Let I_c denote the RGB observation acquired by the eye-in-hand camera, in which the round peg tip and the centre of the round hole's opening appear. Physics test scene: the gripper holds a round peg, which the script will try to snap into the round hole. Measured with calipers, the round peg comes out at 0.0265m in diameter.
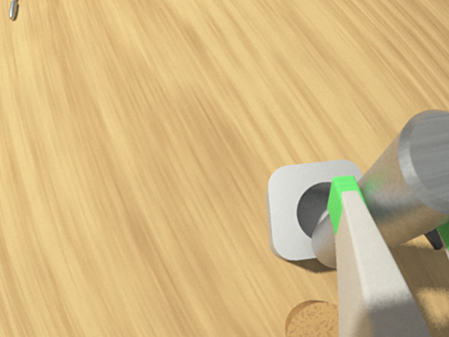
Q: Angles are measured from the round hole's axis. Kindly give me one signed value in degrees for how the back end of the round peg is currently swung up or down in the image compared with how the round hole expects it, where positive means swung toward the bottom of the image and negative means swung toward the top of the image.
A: -6°

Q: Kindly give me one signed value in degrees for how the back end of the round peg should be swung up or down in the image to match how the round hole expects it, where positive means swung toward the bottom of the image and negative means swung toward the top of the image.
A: +6°

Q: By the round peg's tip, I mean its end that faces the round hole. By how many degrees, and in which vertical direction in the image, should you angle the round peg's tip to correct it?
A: 6° up

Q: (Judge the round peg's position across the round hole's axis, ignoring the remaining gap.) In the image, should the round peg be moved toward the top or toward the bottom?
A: Top

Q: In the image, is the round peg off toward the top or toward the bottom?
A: Bottom

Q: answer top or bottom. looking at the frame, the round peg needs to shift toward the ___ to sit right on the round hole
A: top

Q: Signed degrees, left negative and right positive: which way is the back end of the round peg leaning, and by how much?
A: +2°

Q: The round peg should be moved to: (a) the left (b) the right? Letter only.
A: a

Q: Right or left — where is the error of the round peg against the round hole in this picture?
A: Right
